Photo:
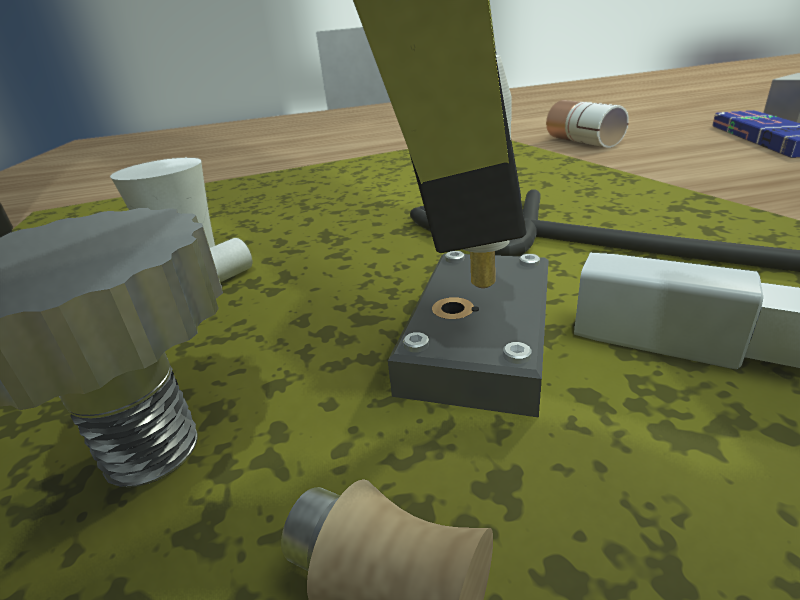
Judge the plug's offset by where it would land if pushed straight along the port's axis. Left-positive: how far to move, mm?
7.5 mm
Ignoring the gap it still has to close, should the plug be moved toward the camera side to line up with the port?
No
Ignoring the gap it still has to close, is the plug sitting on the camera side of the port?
Yes
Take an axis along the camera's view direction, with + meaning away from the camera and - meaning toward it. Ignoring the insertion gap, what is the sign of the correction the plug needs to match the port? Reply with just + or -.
+
